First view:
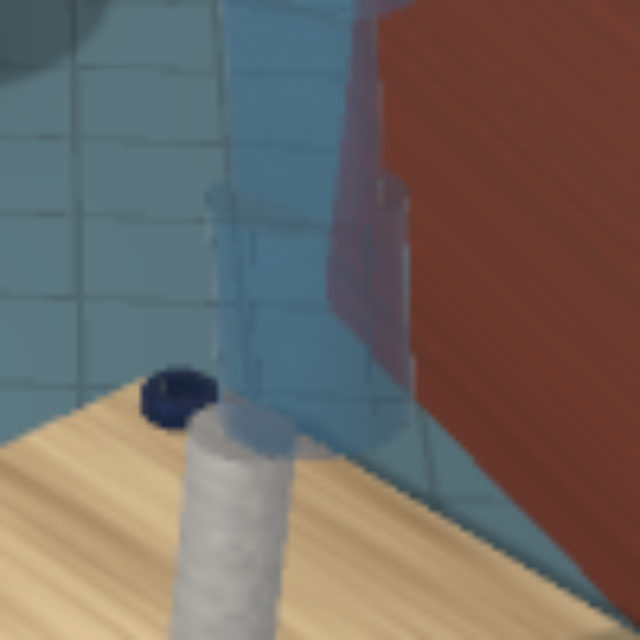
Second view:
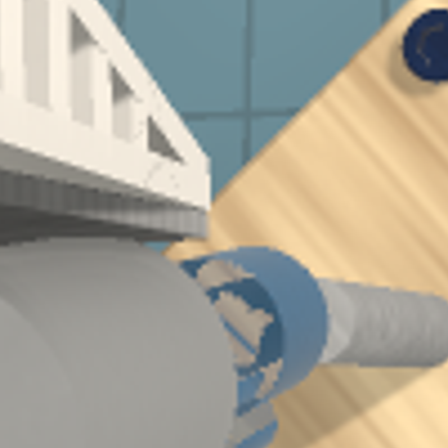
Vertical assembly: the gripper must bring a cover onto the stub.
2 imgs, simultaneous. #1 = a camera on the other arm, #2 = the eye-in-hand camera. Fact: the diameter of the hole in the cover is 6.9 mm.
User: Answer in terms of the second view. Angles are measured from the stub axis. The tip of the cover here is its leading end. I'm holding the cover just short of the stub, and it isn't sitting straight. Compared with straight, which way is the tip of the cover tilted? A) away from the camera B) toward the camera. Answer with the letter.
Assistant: A
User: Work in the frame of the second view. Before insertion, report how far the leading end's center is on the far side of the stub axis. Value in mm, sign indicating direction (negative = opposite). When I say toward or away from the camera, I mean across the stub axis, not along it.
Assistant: 4
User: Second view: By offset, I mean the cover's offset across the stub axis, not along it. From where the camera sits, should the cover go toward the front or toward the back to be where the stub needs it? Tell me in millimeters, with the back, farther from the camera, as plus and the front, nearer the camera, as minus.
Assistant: -4 mm
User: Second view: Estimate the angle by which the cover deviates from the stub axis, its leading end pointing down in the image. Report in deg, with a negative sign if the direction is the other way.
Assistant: -6.4
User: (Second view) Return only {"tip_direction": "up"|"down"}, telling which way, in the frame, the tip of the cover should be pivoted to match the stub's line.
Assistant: {"tip_direction": "down"}
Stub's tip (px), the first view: (242, 432)
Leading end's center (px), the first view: (315, 418)
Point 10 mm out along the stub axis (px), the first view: (256, 292)
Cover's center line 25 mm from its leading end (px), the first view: (299, 34)
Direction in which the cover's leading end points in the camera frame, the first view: [0.10, 0.90, 0.43]
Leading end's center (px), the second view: (254, 322)
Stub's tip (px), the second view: (313, 320)
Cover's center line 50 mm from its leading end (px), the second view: (30, 407)
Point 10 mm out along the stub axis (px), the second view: (266, 316)
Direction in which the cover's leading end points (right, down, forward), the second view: [0.31, -0.19, 0.93]
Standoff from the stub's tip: 1 mm
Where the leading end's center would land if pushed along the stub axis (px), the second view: (259, 322)
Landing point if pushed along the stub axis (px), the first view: (314, 433)
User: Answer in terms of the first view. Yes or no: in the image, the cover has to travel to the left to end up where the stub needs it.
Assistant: Yes
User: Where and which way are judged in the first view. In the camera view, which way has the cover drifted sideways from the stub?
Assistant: To the right
